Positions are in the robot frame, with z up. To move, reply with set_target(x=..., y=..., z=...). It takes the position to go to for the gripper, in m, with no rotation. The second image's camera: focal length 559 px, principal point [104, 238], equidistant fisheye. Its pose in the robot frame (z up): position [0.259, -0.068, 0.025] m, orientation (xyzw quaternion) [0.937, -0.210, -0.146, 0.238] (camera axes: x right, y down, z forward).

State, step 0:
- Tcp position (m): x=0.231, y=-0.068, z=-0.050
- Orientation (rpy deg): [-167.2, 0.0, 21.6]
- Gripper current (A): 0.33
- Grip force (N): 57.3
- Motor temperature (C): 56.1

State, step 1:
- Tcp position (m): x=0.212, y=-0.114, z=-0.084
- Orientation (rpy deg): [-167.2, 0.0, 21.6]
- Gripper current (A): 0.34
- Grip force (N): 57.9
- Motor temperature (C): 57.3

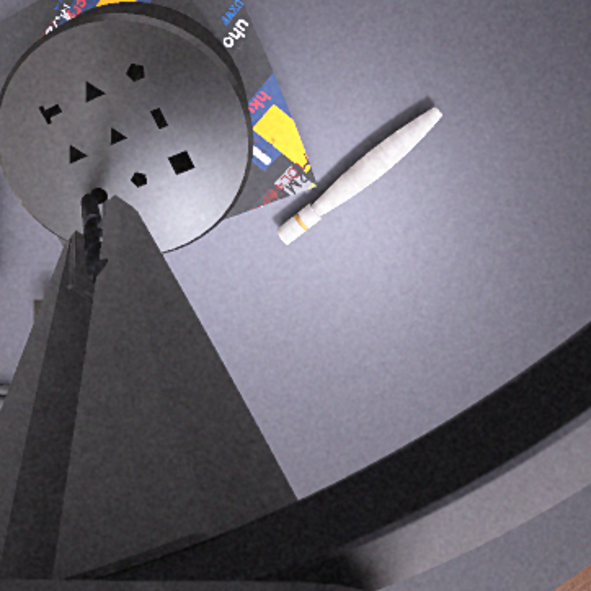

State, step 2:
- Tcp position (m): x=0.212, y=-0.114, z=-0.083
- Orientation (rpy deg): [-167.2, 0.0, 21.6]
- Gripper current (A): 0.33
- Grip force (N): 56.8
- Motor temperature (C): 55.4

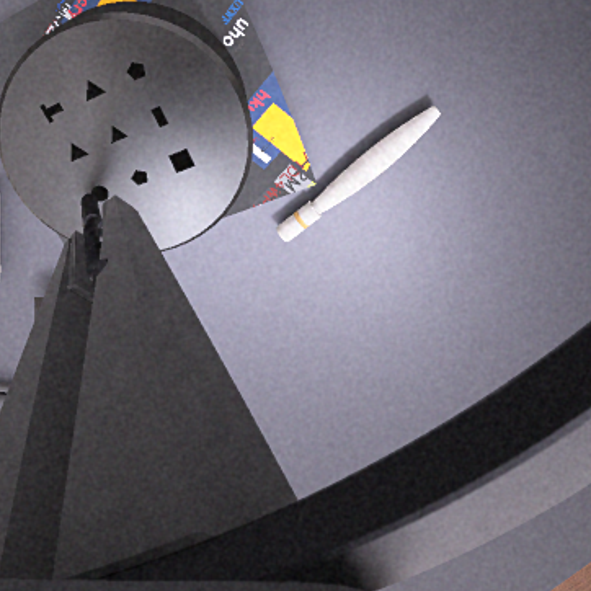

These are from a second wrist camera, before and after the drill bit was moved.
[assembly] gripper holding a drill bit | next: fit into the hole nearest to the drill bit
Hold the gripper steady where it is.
set_target(x=0.212, y=-0.114, z=-0.083)
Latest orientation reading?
[-167.2, 0.0, 21.6]
